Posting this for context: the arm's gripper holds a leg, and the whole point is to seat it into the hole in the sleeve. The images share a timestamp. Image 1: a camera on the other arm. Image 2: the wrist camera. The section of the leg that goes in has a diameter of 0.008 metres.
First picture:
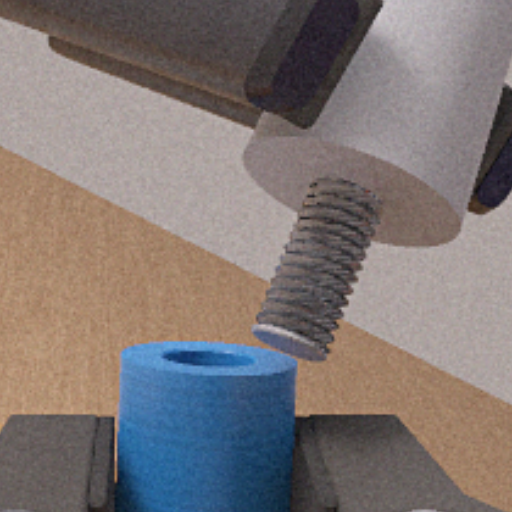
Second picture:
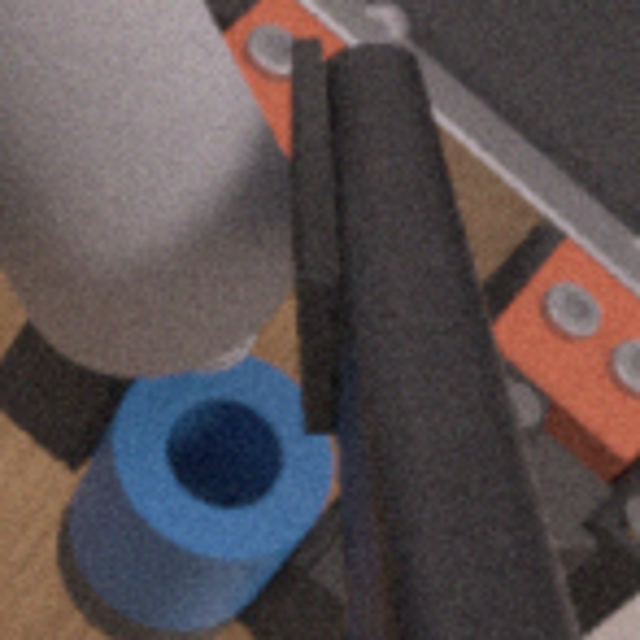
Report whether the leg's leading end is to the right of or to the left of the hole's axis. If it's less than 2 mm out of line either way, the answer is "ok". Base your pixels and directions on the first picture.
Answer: right
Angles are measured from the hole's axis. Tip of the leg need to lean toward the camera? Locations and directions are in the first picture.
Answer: No
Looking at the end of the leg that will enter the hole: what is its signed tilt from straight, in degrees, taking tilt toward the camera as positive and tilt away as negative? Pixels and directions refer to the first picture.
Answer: 21°
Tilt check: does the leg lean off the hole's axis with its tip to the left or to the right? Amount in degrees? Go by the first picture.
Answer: left, 19°
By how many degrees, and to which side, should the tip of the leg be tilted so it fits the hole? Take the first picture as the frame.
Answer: 19° to the right
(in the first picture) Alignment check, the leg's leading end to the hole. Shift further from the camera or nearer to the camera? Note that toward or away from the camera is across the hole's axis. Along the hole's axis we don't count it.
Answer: further
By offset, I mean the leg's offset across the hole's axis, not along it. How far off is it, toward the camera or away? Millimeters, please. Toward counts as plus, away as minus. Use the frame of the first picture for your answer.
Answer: +5.5 mm
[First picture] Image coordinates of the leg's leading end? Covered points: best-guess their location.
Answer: (287, 346)
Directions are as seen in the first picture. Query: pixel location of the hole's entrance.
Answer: (208, 357)
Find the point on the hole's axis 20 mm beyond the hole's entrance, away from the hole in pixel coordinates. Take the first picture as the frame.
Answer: (217, 162)
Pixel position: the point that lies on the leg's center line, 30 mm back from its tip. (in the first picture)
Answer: (391, 83)
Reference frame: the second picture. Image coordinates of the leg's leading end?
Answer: (211, 330)
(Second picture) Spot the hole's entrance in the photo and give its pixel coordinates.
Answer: (224, 451)
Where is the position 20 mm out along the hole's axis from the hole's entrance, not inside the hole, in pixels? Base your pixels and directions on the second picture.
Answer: (294, 346)
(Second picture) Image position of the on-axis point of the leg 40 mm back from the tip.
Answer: (69, 80)
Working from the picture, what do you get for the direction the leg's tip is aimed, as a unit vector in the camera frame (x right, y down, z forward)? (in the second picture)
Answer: [0.23, 0.45, 0.86]
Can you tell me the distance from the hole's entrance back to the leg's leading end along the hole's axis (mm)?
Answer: 2.5 mm
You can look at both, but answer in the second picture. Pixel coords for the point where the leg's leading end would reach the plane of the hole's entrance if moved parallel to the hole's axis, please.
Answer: (204, 344)
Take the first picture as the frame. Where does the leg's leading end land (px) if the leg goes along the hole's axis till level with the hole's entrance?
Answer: (286, 372)
